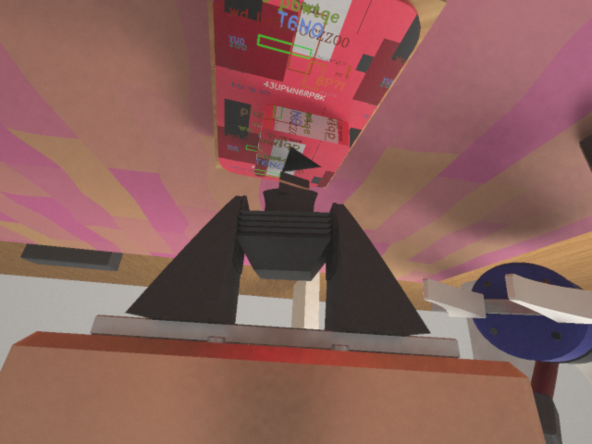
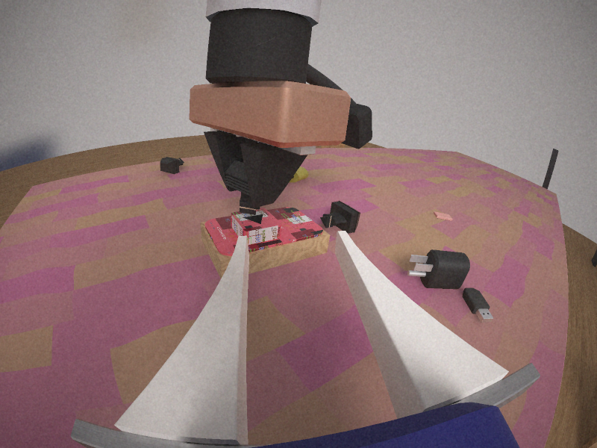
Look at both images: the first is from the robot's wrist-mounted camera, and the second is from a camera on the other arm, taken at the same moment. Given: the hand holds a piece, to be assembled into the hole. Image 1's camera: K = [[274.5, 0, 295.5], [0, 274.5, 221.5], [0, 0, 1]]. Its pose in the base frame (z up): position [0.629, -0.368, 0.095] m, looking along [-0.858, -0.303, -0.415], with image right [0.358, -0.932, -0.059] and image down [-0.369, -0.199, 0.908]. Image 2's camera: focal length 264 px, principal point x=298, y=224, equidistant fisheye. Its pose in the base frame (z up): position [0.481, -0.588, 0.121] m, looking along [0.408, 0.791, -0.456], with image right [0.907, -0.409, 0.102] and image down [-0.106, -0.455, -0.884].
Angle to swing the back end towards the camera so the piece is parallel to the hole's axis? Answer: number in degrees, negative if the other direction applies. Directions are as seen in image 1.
0.2

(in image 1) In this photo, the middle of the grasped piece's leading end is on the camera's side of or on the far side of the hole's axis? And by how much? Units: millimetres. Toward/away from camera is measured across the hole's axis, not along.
Far side, 4.6 mm

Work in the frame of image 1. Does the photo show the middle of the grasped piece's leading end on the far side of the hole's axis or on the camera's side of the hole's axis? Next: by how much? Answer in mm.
Far side, 4.6 mm

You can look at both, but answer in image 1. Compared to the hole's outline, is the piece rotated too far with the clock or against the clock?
against

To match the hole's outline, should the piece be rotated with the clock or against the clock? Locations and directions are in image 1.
with

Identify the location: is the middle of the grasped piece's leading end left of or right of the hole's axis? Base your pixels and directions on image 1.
Left

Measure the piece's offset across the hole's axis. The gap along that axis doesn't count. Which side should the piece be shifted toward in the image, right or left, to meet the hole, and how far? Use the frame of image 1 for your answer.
Right, 2.4 mm
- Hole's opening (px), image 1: x=298, y=162
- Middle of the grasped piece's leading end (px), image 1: x=291, y=180
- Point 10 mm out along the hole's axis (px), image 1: x=296, y=182
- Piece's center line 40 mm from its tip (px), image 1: x=284, y=269
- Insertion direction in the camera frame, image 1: [0.06, -0.91, 0.42]
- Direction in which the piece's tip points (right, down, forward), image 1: [0.06, -0.91, 0.41]
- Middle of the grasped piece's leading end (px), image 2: x=249, y=211
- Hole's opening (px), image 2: x=255, y=218
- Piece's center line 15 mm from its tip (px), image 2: x=249, y=194
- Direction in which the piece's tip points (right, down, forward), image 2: [-0.10, 0.88, 0.46]
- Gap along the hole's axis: 6.2 mm
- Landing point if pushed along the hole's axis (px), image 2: x=249, y=218
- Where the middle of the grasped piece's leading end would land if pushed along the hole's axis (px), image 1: x=292, y=168
